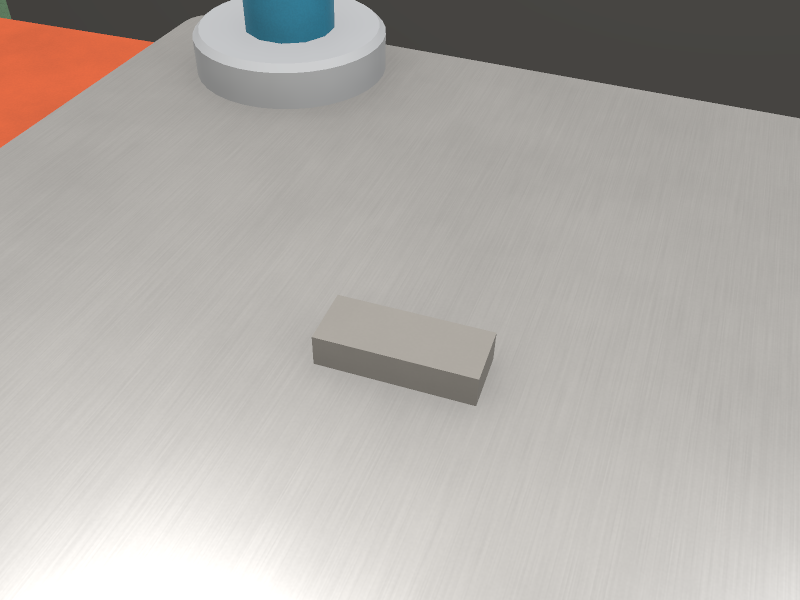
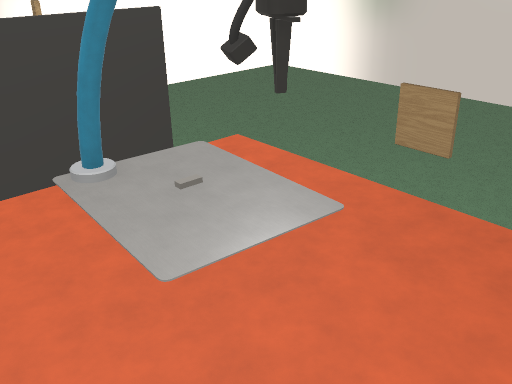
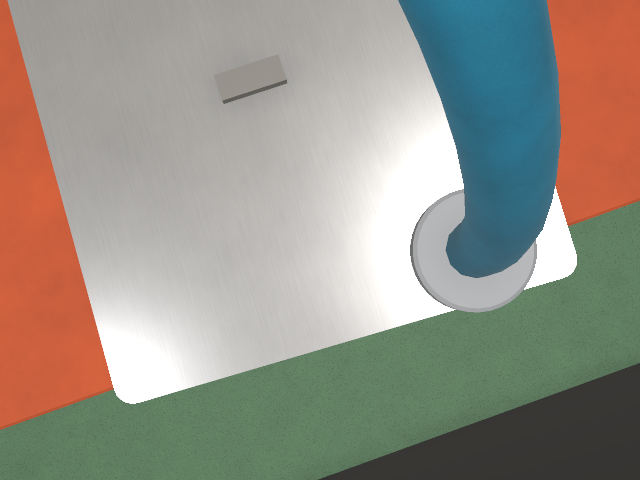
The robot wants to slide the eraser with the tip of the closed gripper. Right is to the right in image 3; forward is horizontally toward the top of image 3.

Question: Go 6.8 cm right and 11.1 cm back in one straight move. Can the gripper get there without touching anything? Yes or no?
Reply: Yes
